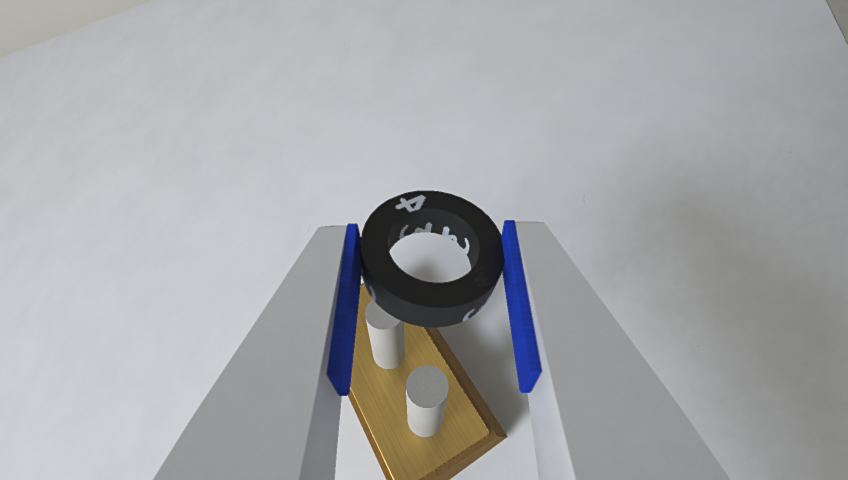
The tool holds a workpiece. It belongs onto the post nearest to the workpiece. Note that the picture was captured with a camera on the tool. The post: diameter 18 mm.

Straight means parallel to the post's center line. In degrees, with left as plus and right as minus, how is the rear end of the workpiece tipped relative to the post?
-6°
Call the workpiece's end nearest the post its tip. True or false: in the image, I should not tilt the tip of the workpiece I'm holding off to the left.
True
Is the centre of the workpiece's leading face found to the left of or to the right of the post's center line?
left
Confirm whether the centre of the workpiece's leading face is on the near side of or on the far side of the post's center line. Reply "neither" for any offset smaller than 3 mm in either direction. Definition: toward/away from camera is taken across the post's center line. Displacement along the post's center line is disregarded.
neither
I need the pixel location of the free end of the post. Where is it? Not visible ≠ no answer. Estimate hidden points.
(427, 386)
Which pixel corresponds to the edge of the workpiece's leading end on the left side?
(361, 258)
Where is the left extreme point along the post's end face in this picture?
(405, 384)
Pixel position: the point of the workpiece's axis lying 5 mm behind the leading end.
(431, 254)
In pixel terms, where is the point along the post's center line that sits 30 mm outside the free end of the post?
(429, 358)
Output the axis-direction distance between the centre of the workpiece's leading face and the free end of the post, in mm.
89.0 mm
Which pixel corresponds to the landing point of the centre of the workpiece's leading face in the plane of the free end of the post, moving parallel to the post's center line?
(423, 385)
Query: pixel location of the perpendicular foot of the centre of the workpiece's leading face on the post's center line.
(435, 266)
